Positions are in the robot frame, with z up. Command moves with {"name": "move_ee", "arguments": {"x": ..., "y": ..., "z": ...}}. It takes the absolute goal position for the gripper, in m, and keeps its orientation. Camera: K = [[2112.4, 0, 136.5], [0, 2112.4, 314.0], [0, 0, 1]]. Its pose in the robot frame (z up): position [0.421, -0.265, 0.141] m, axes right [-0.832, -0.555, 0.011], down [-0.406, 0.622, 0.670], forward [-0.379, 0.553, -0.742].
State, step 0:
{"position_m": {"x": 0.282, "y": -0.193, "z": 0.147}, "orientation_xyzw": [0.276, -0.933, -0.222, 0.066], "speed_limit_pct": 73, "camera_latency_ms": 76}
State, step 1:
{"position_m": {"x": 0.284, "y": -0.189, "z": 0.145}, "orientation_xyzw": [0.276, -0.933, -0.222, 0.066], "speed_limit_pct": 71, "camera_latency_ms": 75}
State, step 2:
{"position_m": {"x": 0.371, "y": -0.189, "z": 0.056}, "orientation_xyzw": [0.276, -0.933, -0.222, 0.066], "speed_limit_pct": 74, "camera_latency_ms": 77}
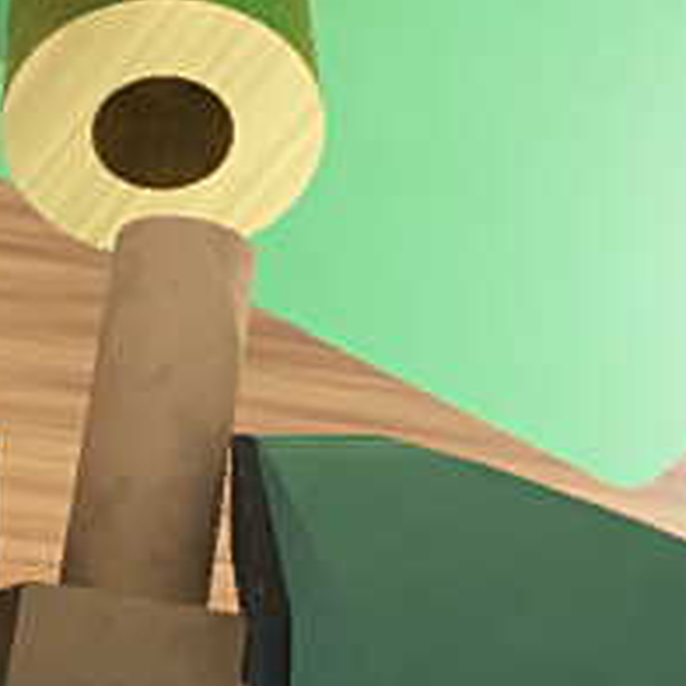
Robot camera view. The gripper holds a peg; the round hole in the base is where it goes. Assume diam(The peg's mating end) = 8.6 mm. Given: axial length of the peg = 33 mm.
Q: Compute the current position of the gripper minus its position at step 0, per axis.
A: {"x": 0.089, "y": 0.004, "z": -0.091}
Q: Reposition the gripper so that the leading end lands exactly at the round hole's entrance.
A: {"name": "move_ee", "arguments": {"x": 0.372, "y": -0.188, "z": 0.044}}
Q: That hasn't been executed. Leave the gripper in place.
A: {"name": "move_ee", "arguments": {"x": 0.371, "y": -0.189, "z": 0.056}}
